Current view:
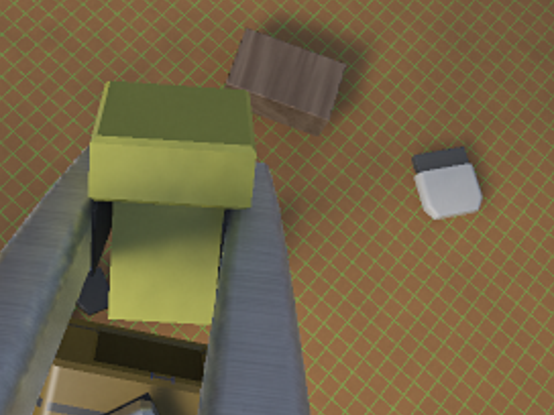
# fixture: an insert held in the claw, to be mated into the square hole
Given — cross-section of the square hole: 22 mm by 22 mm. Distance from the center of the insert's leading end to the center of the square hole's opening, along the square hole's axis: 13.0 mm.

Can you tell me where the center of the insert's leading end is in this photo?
(164, 292)
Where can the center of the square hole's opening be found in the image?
(150, 353)
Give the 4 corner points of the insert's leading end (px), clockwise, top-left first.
(117, 262), (214, 268), (215, 325), (108, 318)
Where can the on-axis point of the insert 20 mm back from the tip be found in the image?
(169, 203)
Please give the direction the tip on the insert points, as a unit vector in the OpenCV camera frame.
[-0.08, 0.92, 0.40]
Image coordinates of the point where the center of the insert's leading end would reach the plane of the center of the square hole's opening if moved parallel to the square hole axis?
(150, 355)
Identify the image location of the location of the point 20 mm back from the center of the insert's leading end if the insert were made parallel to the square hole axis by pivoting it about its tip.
(185, 194)
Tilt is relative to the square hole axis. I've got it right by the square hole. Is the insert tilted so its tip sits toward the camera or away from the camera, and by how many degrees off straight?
Tip away from the camera, 20°
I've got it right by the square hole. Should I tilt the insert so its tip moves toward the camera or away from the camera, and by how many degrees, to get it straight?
Tip toward the camera, 20°
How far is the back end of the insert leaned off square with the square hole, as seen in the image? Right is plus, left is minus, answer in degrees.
-7°
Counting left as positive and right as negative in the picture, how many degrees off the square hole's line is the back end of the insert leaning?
7°
